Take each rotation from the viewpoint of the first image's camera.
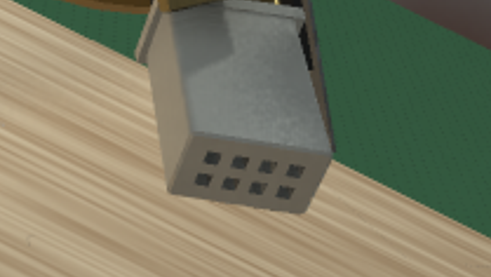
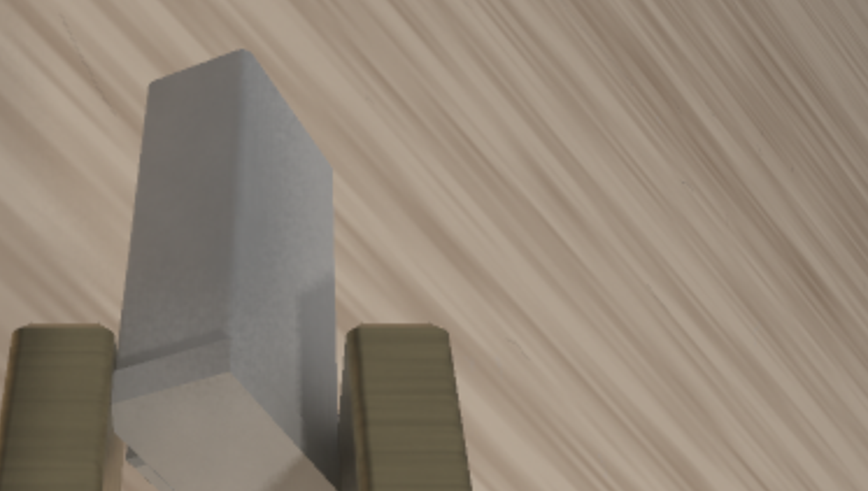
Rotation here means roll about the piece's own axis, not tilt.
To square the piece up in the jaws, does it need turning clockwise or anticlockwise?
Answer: Anticlockwise
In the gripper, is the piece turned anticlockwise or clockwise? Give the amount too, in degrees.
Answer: Clockwise, 28 deg
